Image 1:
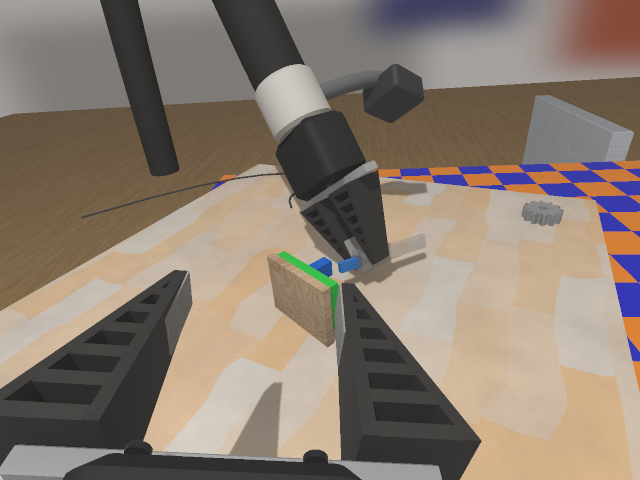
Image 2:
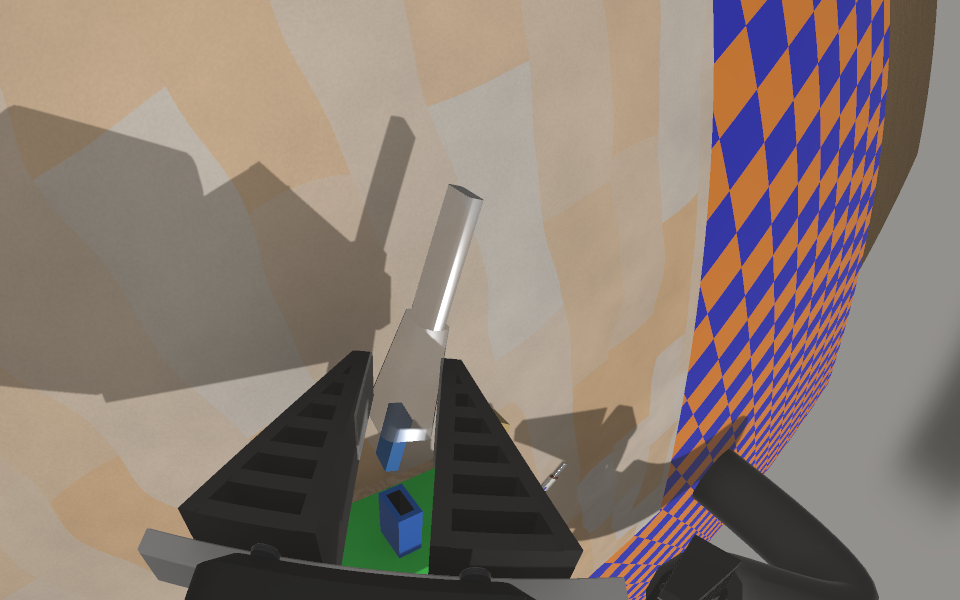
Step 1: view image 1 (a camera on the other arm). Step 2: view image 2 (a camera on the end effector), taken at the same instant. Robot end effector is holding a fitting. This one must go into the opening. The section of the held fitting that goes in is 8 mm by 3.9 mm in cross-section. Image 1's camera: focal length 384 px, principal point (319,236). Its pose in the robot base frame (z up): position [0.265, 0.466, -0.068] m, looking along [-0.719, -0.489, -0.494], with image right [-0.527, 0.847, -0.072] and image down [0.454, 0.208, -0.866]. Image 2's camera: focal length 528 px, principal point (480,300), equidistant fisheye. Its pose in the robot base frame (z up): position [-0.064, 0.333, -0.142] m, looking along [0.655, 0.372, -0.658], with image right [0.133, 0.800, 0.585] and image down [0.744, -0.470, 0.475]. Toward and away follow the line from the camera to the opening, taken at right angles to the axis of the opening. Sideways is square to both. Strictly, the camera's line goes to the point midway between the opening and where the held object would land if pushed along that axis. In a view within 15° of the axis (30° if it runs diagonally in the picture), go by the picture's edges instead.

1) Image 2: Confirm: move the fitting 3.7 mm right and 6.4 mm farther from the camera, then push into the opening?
Not yet. That move goes the wrong way. Tilt the fitting's back end 12.7° left and 8.5° closer to the camera, pivoting on its tip. Roll it 8.2° counterclockwise, as seen from its back end. Move the fitting 3.7 mm right and 6.4 mm closer to the camera. Then slide it straight in.

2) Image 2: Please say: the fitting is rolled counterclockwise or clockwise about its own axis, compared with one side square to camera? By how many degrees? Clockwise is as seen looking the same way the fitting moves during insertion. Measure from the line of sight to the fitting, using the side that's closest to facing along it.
Counterclockwise, 31.2°

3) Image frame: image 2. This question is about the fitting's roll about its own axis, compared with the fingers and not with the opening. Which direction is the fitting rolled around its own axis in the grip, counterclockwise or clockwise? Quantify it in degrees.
Counterclockwise, 28.4°
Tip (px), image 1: (339,267)
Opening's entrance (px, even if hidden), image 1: (328,265)
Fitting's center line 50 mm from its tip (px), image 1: (394,249)
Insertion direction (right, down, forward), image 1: [-0.75, 0.38, -0.55]
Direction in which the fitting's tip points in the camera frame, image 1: [-0.90, 0.26, -0.36]
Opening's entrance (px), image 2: (400,502)
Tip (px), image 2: (386,462)
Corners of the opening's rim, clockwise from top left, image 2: (386,495), (399,489), (414,509), (400,515)
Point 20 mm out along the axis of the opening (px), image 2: (399,458)
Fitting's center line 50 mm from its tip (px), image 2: (430,306)
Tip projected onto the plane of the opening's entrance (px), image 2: (387,485)
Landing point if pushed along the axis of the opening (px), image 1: (328,274)
